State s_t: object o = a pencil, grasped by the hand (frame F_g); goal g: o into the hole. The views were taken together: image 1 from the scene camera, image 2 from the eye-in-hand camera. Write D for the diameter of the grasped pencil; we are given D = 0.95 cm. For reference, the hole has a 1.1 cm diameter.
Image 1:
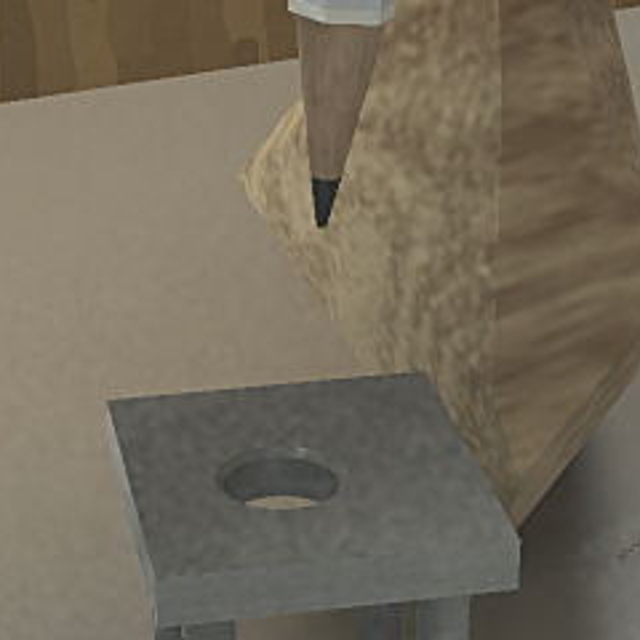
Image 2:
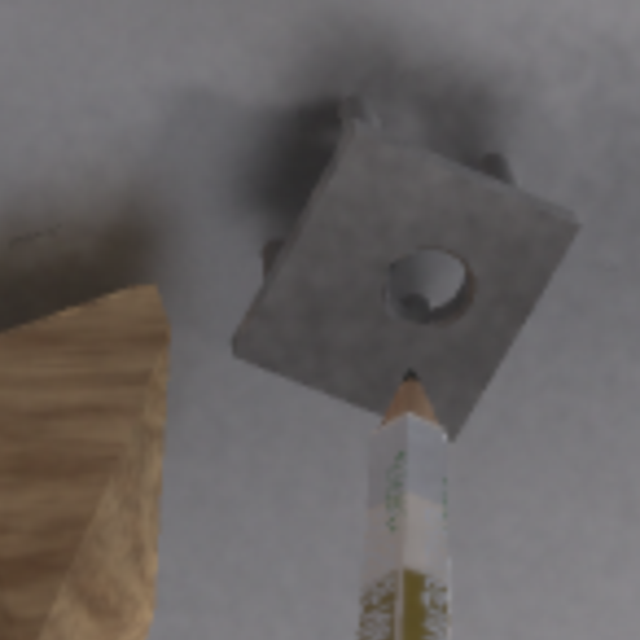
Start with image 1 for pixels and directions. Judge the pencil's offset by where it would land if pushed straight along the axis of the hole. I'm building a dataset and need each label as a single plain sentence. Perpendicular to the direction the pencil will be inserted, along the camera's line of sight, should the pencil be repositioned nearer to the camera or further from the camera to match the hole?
It should be repositioned nearer to the camera.

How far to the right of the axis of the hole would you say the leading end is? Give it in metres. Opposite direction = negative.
+0.004

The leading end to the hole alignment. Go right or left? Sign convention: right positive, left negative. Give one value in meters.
-0.004

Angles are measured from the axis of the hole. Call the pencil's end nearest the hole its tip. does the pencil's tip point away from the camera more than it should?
no

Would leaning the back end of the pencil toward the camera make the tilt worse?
No
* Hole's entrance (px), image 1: x=281, y=476
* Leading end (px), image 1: x=321, y=226
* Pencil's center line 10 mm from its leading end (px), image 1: x=331, y=115
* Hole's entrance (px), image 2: x=428, y=289
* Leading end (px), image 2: x=410, y=372
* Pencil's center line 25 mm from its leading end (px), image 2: x=408, y=474
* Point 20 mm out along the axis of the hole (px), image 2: x=446, y=356
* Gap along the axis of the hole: 0.024 m
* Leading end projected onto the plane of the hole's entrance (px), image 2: x=391, y=290
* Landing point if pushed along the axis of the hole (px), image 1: x=321, y=462

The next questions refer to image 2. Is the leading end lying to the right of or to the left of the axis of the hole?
Left

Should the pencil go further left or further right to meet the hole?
right
